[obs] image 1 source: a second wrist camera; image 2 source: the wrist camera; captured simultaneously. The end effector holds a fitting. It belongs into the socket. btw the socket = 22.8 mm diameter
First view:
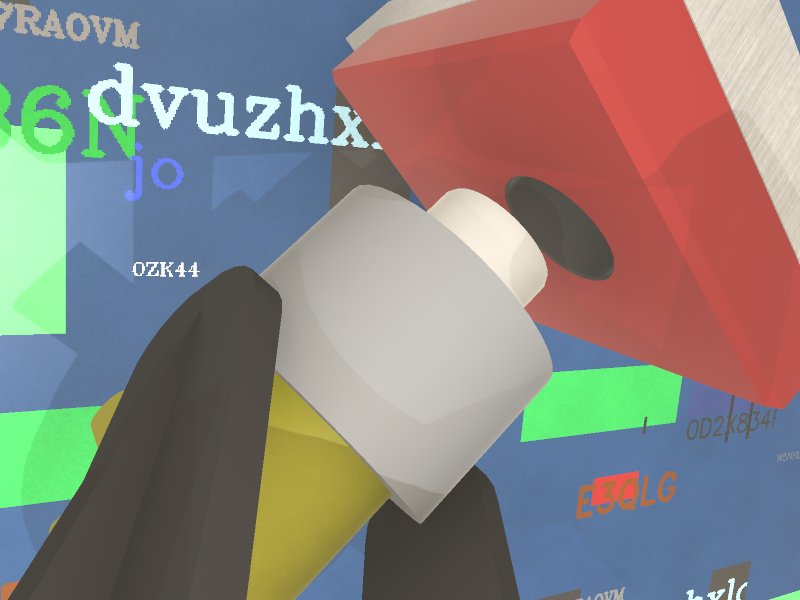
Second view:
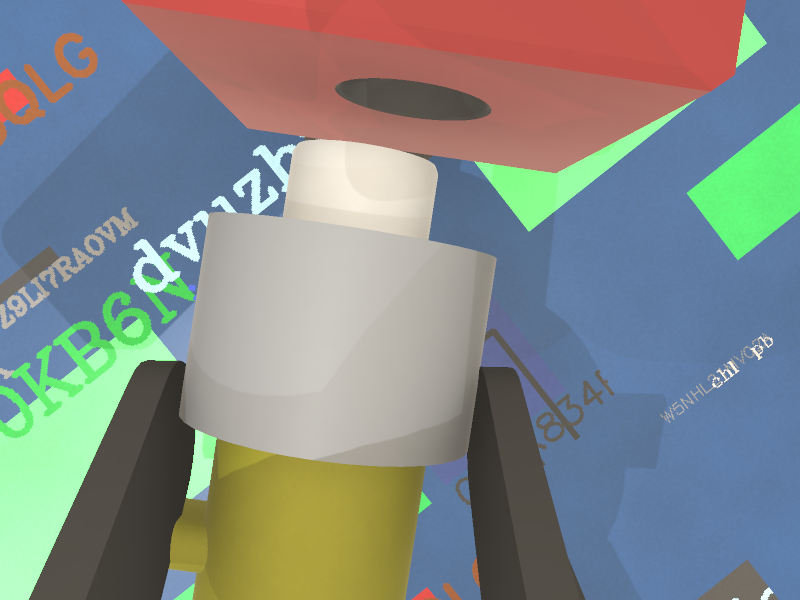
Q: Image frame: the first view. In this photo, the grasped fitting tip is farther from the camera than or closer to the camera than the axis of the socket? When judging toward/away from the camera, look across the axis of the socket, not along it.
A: Closer

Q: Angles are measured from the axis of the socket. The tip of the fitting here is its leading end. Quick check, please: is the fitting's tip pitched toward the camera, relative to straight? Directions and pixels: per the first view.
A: No

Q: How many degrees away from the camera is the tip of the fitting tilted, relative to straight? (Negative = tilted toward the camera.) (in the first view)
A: 2°
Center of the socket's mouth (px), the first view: [557, 229]
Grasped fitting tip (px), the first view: [496, 237]
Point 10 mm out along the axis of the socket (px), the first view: [518, 269]
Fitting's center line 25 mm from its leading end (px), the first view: [393, 342]
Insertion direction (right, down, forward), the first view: [0.70, -0.68, 0.22]
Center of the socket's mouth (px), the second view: [413, 101]
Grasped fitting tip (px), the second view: [366, 157]
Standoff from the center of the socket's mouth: 9.0 mm
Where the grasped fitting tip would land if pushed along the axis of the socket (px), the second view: [374, 99]
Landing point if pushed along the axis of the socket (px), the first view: [532, 202]
